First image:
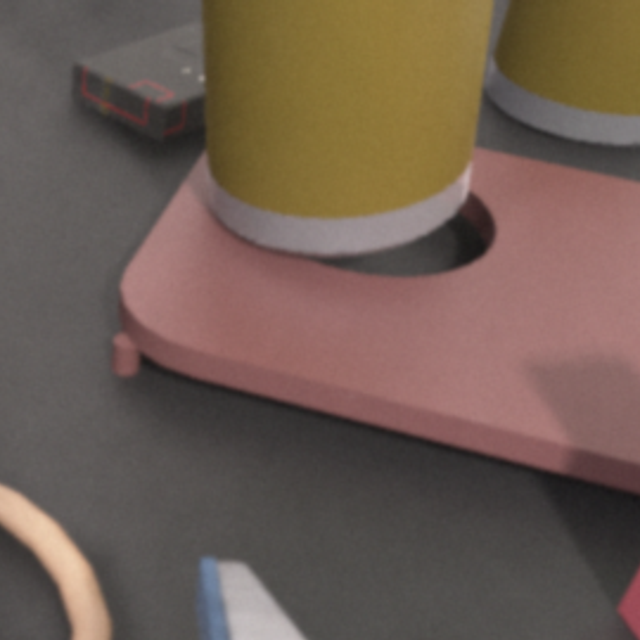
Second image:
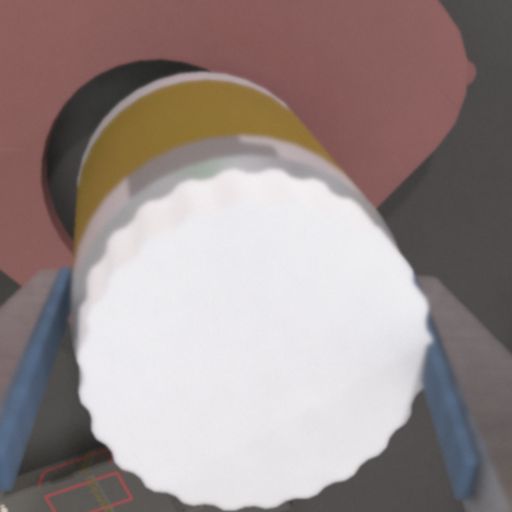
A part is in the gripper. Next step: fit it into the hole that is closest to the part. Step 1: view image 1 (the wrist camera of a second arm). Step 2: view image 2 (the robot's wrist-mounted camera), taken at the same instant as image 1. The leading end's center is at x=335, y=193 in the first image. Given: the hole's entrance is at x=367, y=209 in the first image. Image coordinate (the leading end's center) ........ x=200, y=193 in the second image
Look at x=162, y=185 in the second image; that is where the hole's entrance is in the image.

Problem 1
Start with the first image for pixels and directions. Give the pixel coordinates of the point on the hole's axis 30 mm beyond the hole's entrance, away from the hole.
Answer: x=406, y=54
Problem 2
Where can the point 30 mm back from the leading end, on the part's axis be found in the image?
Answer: x=343, y=36
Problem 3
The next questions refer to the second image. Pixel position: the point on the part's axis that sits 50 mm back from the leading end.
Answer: x=235, y=300
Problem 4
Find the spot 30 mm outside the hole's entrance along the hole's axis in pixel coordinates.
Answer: x=144, y=232
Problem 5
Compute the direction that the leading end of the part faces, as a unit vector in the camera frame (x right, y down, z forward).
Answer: [-0.14, -0.47, 0.87]
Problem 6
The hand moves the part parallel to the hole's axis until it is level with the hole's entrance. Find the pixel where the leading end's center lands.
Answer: x=201, y=188
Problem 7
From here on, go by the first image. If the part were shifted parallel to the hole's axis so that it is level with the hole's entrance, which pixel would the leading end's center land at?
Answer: x=331, y=213
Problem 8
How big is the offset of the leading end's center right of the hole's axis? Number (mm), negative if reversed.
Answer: -6.8
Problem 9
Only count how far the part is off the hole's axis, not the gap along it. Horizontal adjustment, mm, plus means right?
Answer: 6.8 mm
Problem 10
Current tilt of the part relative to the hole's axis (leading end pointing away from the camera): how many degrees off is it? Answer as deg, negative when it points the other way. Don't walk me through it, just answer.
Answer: +3.9
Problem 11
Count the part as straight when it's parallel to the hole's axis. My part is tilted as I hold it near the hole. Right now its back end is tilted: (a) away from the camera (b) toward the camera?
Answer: b
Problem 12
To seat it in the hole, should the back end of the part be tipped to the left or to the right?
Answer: right
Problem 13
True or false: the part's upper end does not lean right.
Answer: true
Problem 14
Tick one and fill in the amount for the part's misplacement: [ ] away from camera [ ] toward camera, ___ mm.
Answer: Toward camera, 4.5 mm
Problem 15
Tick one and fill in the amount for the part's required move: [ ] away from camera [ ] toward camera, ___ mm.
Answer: Away from camera, 4.5 mm
